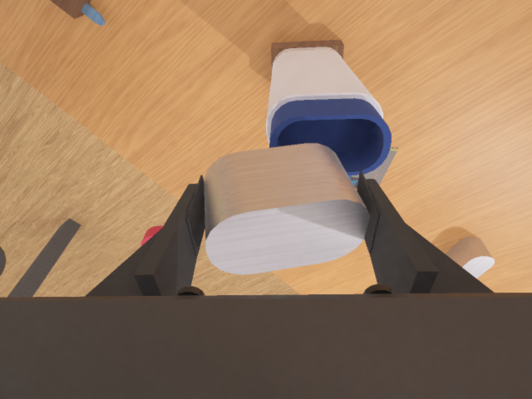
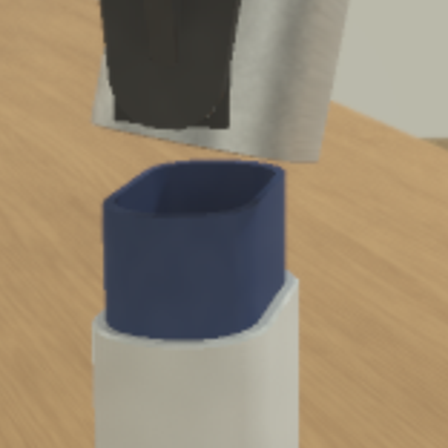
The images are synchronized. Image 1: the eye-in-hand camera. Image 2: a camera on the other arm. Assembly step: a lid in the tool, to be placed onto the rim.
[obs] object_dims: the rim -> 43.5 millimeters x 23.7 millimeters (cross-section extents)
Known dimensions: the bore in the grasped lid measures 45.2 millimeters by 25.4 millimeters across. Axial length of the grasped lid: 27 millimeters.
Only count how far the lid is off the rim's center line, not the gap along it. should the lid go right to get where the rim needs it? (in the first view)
yes
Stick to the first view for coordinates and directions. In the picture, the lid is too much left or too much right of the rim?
Too much left
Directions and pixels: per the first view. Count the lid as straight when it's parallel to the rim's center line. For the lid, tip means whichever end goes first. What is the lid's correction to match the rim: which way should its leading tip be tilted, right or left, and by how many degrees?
Right, 10 degrees
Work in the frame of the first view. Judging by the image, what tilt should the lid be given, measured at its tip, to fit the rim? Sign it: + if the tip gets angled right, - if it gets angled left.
10°
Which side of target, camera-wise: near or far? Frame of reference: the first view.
Far.
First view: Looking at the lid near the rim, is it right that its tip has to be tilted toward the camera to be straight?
No
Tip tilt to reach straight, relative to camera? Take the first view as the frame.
11° away from the camera.
